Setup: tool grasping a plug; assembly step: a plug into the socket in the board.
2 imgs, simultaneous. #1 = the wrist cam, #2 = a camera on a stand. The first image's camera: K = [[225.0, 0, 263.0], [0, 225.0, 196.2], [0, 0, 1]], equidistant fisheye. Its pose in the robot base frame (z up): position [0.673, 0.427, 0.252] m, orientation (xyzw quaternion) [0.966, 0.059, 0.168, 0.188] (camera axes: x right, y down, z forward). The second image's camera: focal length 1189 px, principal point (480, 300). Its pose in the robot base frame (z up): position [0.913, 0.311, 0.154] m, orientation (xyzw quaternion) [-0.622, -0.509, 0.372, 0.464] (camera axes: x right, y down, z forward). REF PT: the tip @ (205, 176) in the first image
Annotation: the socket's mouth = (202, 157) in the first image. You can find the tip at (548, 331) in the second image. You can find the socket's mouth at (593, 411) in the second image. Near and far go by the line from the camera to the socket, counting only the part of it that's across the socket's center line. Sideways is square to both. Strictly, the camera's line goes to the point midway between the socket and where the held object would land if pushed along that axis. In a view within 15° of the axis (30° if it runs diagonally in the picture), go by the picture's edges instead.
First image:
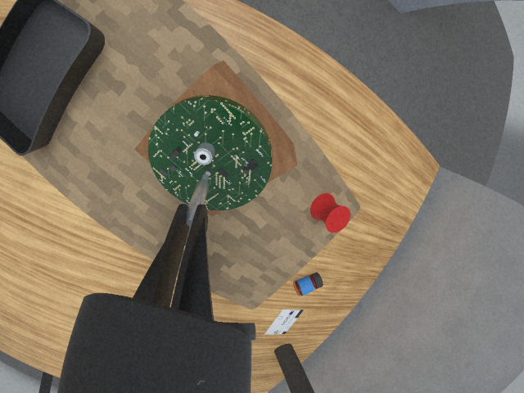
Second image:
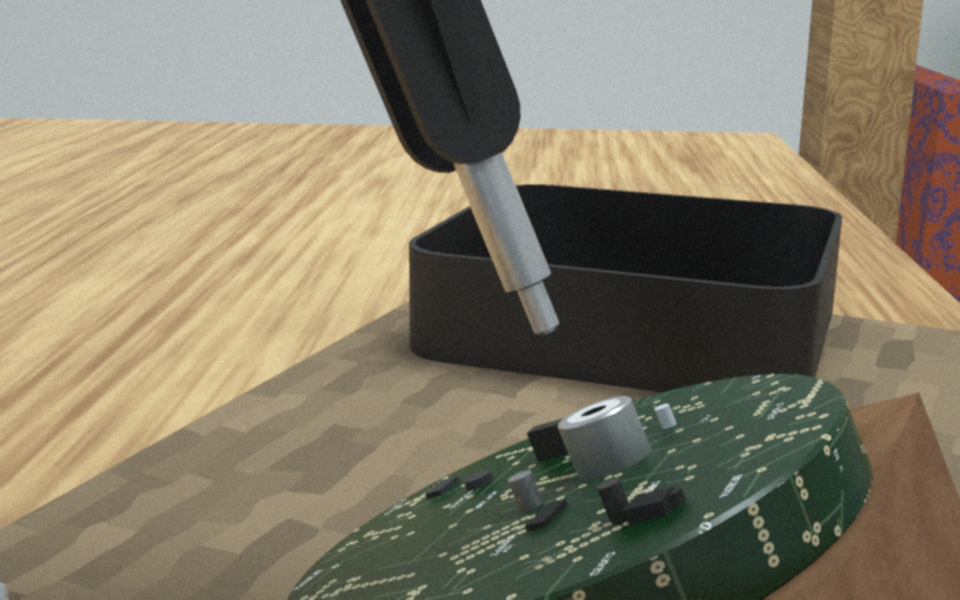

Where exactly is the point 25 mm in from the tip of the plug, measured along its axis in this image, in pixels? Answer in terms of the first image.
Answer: (199, 196)
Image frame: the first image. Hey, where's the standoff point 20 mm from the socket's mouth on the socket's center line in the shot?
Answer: (196, 169)
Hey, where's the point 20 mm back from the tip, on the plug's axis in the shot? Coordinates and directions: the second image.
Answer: (511, 241)
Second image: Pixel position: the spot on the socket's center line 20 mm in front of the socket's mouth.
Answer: (559, 325)
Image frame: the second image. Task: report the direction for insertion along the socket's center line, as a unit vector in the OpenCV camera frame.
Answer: [0.37, 0.92, 0.08]
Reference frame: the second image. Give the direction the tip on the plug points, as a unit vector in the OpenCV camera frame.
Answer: [0.38, 0.92, 0.12]
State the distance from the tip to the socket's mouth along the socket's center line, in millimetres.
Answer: 20.7
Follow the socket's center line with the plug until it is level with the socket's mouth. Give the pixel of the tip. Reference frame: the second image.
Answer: (585, 423)
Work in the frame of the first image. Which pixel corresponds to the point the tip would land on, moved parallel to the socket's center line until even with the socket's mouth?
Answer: (211, 162)
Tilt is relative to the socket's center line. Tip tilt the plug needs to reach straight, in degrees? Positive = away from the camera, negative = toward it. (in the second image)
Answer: -3°
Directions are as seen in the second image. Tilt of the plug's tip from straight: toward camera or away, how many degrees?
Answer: Away, 3°
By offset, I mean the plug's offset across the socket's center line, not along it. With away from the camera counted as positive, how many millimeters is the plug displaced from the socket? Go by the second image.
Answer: -8.8 mm
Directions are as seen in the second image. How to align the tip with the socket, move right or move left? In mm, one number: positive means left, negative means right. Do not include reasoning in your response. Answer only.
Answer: -2.6
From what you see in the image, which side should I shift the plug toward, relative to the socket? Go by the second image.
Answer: The right
